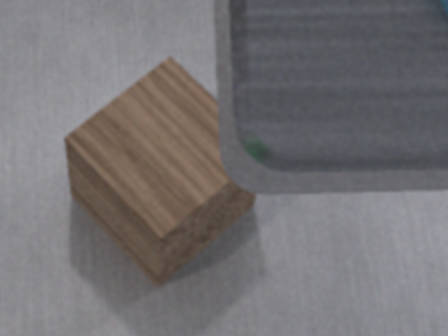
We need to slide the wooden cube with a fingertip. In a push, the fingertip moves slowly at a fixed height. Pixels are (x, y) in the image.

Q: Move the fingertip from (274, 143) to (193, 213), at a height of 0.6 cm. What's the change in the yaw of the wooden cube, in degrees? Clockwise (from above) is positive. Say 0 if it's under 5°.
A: 20
